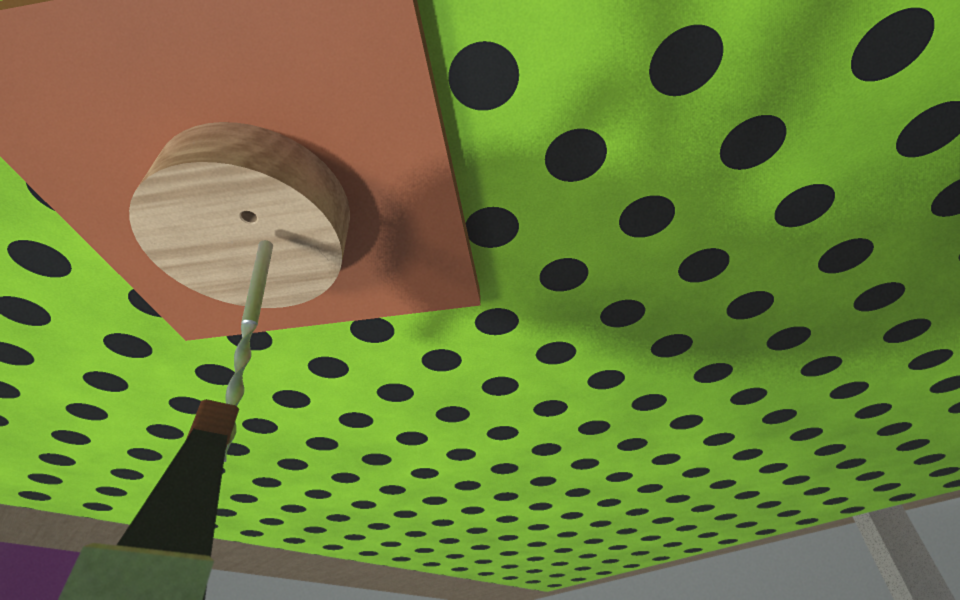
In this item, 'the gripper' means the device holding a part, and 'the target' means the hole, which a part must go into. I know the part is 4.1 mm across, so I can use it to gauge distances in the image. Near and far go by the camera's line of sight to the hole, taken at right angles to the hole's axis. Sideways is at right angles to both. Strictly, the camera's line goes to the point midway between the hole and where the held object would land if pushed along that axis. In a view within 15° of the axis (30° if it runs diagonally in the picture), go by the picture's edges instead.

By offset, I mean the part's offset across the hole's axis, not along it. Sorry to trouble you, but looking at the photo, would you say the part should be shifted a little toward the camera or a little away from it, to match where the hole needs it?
toward

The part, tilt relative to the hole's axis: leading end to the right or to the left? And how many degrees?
Left, 5°

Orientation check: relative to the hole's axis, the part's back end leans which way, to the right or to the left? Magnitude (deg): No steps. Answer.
Right, 5°

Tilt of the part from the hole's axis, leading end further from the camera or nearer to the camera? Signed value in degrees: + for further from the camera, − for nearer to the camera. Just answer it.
-2
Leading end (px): (266, 243)
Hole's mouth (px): (248, 217)
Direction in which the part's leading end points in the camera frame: [-0.09, -0.80, 0.60]
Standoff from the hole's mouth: 5.8 mm
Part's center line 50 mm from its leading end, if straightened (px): (216, 388)
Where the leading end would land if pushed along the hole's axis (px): (270, 231)
